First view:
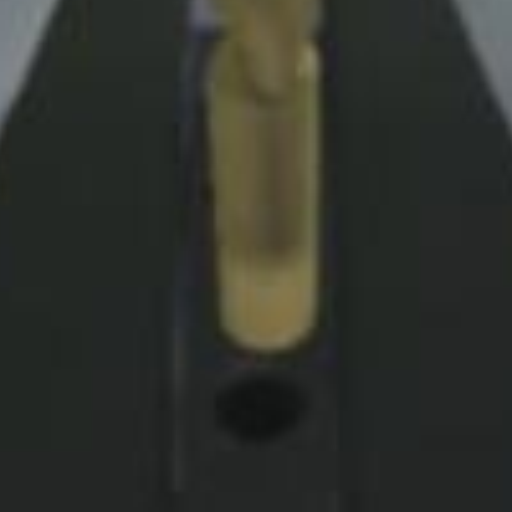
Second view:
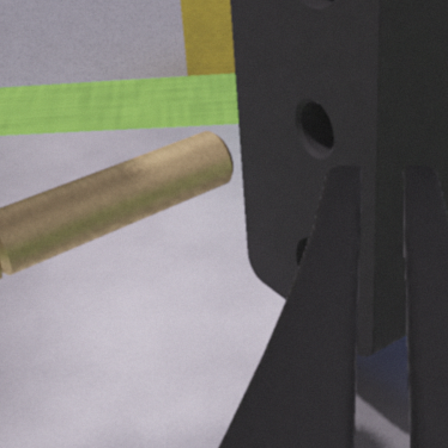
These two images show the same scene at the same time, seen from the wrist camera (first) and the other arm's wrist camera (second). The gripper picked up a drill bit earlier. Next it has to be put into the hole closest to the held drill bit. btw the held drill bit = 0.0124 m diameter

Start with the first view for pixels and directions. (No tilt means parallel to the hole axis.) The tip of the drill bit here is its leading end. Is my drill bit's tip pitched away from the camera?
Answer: No.
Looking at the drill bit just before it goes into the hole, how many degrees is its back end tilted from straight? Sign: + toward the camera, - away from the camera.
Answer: -4°
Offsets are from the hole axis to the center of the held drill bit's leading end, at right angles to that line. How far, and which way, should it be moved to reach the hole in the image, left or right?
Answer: 1.4 mm left
